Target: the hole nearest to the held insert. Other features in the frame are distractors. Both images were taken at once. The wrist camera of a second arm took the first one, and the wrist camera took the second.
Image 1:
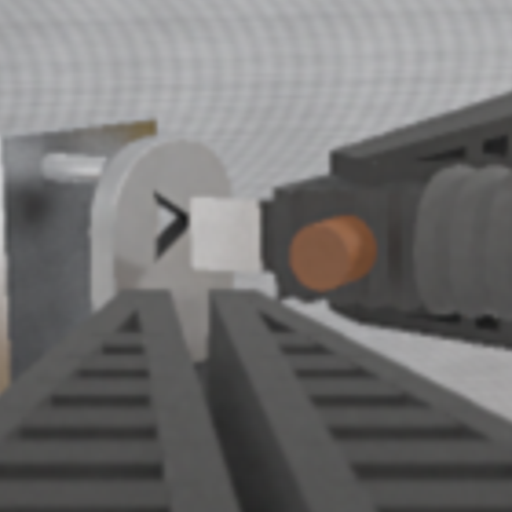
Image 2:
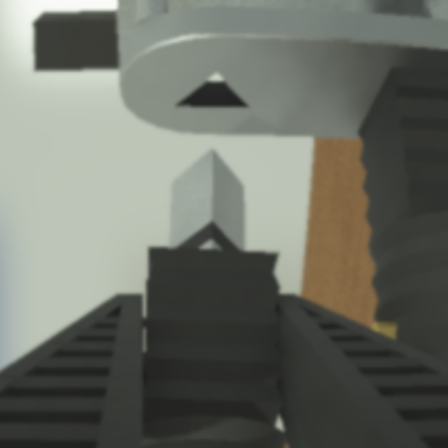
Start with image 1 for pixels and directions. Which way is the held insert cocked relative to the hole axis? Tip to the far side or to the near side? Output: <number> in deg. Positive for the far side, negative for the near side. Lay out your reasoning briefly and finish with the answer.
If it were straight, the held insert would be seen about 49° from end-on
It's seen about 58° from end-on
Its back end leans 58 - 49 = 9° to the far side, so its tip points to the near side
=> -9
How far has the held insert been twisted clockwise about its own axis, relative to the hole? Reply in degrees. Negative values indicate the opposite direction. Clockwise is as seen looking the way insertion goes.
0
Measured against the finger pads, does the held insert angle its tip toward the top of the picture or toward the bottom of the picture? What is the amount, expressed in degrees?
down, 2 deg
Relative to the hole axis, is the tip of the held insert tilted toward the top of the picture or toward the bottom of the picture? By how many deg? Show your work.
Tip at (201, 230)
50 mm back along its center line: (466, 240)
If it were straight, that would be at (440, 262)
The difference has a component of 25.0 px toward the top of the picture
At about 6.34 px/mm, that's 25.0 / 6.34 = 3.9 mm
Its back end leans asin(3.9 / 50) = 4° that way, so its tip points toward the bottom of the picture
=> down, 4 deg
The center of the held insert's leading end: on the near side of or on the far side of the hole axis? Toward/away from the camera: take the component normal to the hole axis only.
near side
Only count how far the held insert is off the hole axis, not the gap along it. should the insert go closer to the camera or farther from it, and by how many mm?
farther from the camera, 4.6 mm
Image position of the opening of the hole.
(169, 224)
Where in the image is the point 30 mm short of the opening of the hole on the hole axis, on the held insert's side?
(295, 241)
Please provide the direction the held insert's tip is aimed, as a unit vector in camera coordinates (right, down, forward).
[-0.80, -0.08, 0.59]
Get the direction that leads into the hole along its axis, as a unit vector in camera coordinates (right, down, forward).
[-0.69, -0.16, 0.70]
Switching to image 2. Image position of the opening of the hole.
(213, 96)
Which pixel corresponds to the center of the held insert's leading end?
(209, 170)
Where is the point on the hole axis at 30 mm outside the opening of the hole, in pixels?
(218, 262)
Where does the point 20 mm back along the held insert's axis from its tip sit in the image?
(208, 275)
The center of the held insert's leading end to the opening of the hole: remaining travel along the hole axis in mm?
12.1 mm
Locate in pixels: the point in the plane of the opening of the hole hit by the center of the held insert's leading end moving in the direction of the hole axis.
(207, 108)
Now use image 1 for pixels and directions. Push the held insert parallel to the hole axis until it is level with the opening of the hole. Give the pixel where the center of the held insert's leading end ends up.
(152, 224)
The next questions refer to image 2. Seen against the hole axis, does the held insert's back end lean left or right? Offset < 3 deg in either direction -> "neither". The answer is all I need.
neither
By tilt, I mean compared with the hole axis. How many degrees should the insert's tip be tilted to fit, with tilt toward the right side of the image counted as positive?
-2°
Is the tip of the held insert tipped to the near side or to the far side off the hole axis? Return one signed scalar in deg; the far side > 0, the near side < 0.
10
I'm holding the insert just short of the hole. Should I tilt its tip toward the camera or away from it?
Toward the camera.
